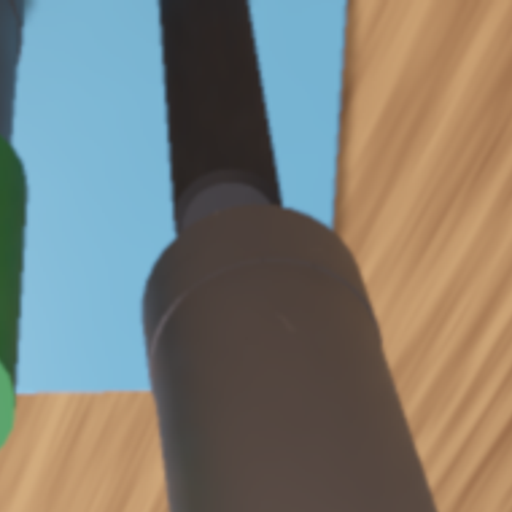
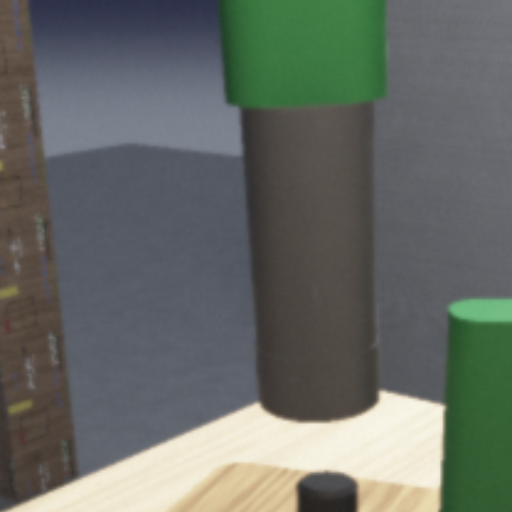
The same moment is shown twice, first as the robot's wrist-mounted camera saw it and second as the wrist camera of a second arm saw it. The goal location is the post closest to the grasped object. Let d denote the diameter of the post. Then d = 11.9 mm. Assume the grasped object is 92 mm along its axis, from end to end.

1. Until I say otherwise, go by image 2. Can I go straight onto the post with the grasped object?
Not yet. Swing the grasped object's back end 2.2 deg right and 3.2 deg farther from the camera, pivoting on its leading end. Shift the grasped object 0.0014 m right. Then push it straight on.
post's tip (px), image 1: (229, 225)
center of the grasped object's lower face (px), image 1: (253, 307)
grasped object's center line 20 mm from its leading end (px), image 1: (277, 415)
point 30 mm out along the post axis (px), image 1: (248, 386)
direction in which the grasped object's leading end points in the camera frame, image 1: [-0.10, -0.64, 0.76]
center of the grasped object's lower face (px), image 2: (319, 399)
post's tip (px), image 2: (327, 480)
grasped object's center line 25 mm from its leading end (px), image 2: (313, 261)
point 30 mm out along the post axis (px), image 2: (327, 322)
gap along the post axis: 0.0157 m
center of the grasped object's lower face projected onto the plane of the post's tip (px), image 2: (319, 479)
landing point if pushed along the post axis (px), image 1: (242, 228)
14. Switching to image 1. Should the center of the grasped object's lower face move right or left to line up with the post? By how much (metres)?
0.0013 m left
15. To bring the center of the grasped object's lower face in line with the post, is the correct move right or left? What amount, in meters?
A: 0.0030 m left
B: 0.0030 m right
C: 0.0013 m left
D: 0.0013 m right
C
